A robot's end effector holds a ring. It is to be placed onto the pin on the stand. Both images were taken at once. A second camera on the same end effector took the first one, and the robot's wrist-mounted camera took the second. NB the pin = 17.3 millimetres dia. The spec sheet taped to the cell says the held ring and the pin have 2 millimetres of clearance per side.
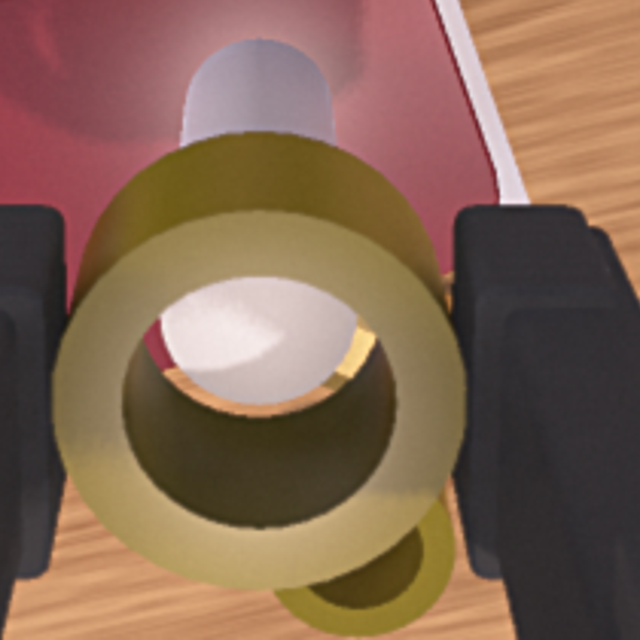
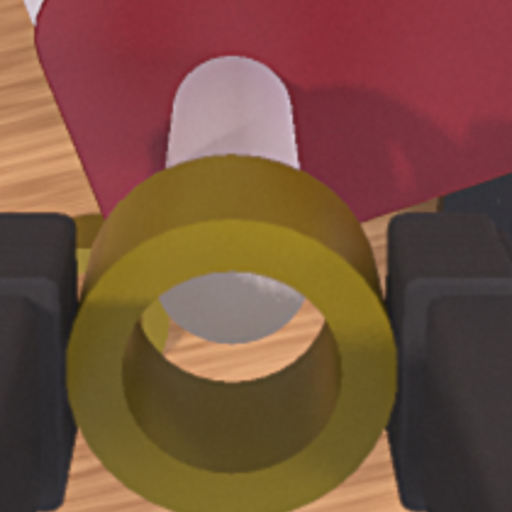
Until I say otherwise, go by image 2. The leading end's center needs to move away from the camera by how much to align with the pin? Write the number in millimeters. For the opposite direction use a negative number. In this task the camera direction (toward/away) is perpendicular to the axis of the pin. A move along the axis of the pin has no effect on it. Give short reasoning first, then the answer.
Image 2: leading end at (231, 292), pin at (232, 271)
Image 1: leading end at (259, 304), pin at (258, 314)
Let g be the gap along the axis, d the offset away from image 2's camera, and s the offset to the right in image 2
s ≈ 0.0 mm
In image 2 it looks 2.2 mm out along the axis: 0.41 g + 0.91 d = 2.2
In image 1 it looks -0.9 mm out along the axis: 0.43 g - 0.9 d = -0.9
Solving: g = 1.5 mm, d = 1.7 mm
So: -1.7

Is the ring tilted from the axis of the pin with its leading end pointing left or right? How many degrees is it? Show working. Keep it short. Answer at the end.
Leading end at (231, 292)
10 mm back along its center line: (231, 335)
If it were straight, that would be at (231, 335)
The difference has a component of 0.0 px left
At about 9.85 px/mm, that's 0.0 / 9.85 = 0.0 mm
Its back end leans asin(0.0 / 10) = 0° that way
So: 0°
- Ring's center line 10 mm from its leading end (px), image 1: (259, 357)
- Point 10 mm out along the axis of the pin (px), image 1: (258, 367)
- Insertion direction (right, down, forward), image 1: [0.00, -0.22, 0.98]
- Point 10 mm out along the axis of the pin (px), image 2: (232, 313)
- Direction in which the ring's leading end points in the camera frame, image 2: [0.00, -0.23, 0.97]
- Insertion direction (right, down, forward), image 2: [0.00, -0.22, 0.97]
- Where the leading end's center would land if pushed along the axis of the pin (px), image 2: (231, 286)
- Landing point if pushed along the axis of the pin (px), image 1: (259, 296)
